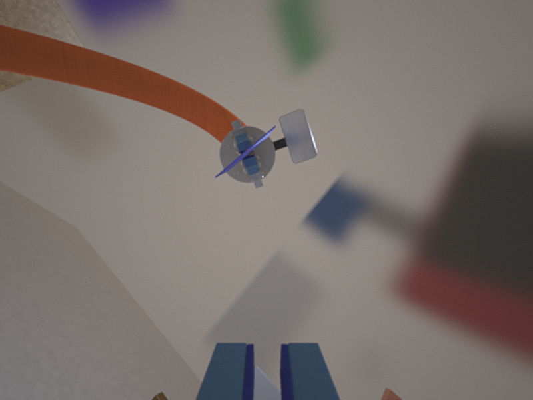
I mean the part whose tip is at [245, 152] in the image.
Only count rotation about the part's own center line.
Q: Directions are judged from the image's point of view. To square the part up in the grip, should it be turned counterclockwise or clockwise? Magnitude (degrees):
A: clockwise, 20°

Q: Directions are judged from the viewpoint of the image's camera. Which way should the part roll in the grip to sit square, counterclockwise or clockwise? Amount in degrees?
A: clockwise, 20°
